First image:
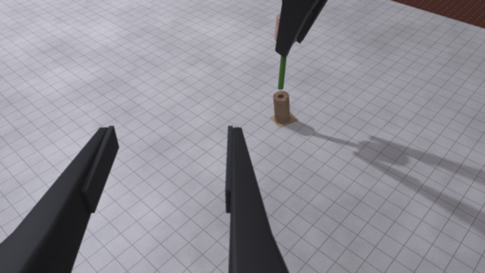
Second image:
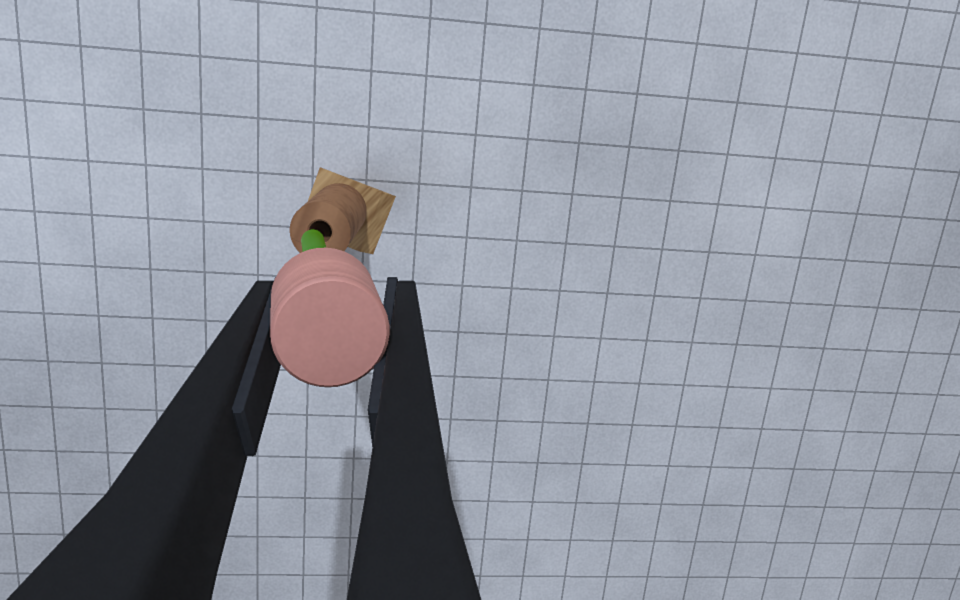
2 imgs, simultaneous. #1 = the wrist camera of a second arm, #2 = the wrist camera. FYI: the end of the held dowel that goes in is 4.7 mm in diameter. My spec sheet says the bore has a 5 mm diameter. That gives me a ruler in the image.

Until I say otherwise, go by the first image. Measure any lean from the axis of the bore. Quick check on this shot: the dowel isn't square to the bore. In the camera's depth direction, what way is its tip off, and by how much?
Toward the camera, 11°
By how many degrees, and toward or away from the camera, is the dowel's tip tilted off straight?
11 degrees, toward the camera.
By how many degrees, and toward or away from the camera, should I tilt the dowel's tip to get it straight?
11 degrees, away from the camera.
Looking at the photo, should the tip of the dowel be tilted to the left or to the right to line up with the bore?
To the right.
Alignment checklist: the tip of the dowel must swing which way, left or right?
right
